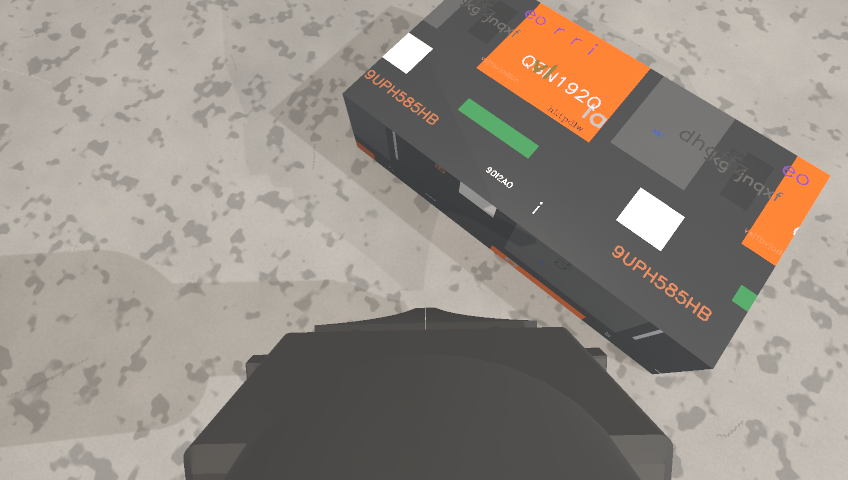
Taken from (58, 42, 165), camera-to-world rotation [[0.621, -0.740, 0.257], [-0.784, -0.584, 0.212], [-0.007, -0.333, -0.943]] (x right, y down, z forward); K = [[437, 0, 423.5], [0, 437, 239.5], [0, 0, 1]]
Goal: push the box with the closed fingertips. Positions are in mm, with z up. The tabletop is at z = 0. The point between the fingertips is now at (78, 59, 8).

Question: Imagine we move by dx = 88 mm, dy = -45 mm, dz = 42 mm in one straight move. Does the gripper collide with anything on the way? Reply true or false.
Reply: true

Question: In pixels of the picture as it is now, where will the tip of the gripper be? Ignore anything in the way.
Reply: (725, 153)
